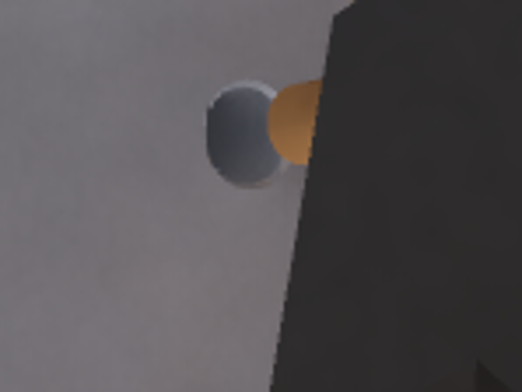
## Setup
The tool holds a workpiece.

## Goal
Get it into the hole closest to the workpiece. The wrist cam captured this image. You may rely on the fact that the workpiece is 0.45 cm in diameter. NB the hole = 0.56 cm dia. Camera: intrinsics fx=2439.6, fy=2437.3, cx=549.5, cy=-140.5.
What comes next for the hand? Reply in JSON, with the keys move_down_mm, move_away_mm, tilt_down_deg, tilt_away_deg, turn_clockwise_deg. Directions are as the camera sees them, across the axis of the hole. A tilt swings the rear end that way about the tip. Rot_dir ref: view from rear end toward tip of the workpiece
{"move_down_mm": 0.0, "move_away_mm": -0.1, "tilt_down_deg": 0, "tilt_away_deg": 0, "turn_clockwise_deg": 0}

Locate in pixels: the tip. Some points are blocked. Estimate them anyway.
(300, 124)

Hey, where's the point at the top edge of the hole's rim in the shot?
(241, 86)

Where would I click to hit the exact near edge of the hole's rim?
(209, 141)

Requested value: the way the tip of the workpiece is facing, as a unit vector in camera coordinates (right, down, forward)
[-0.66, 0.19, 0.73]

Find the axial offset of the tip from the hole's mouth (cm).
0.49

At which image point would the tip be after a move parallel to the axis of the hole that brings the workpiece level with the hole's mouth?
(250, 133)

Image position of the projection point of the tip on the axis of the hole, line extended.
(300, 125)

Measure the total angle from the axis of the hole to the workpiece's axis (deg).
0

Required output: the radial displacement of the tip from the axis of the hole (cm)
0.01
